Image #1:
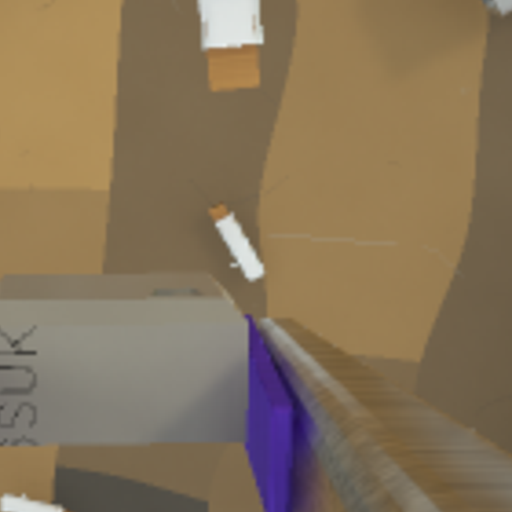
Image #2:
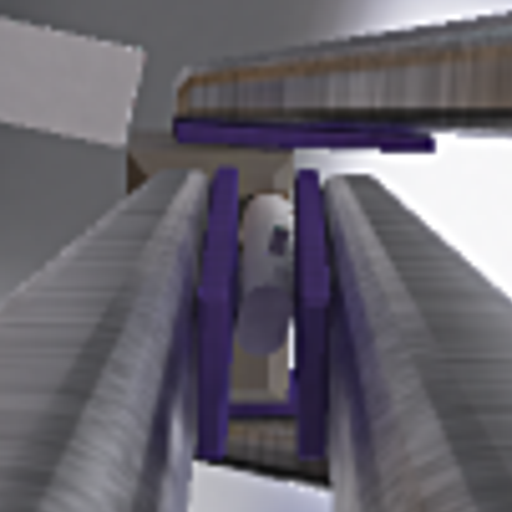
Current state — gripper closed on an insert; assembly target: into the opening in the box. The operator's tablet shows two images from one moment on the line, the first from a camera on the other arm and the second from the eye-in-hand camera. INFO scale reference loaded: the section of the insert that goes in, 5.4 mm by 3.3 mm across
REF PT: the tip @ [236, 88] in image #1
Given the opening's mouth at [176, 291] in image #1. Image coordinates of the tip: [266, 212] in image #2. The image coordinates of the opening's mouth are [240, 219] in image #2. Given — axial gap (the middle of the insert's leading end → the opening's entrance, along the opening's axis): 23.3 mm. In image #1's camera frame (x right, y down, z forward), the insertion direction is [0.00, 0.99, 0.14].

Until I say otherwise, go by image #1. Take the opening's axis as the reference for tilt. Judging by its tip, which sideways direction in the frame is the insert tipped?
Right

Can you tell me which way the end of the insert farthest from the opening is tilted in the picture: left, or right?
Left

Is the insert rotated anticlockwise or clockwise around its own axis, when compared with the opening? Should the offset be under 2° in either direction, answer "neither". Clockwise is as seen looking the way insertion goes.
Clockwise

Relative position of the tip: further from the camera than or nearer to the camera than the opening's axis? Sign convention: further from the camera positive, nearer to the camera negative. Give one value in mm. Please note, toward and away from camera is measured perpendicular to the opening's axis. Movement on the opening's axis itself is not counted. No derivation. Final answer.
-1.2

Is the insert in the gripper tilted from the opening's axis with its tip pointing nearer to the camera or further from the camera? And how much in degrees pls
Nearer, 1.2°
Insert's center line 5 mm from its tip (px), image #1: [232, 43]
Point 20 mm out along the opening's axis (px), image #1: [177, 118]
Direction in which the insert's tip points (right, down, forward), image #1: [0.10, 0.99, 0.11]
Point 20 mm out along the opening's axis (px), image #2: [243, 264]
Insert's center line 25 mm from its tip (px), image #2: [264, 307]
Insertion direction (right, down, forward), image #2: [-0.04, -0.15, 0.99]
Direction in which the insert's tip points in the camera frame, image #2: [-0.01, -0.25, 0.97]
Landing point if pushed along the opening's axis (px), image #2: [260, 166]
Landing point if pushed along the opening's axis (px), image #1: [233, 294]

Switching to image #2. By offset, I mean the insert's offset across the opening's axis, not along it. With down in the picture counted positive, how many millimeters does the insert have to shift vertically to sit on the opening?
6.2 mm

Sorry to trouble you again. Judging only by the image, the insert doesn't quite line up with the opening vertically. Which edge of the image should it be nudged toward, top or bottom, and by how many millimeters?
Bottom, 6.2 mm
